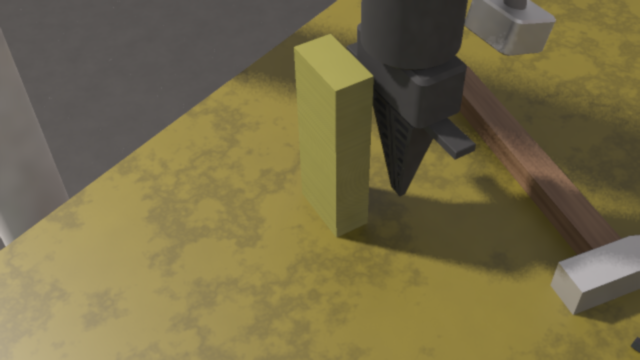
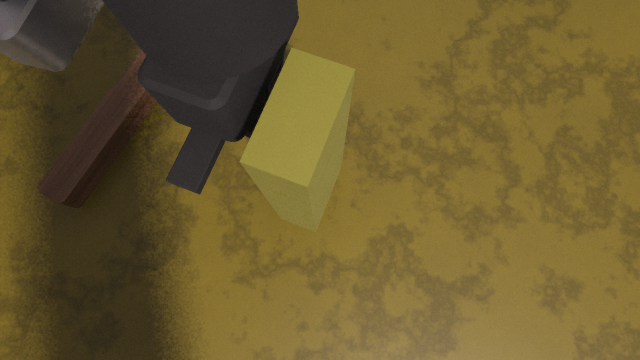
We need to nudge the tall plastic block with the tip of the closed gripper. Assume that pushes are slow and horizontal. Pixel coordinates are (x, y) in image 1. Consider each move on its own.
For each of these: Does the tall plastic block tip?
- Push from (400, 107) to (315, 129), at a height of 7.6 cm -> Yes.
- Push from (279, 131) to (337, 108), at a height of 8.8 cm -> Yes.
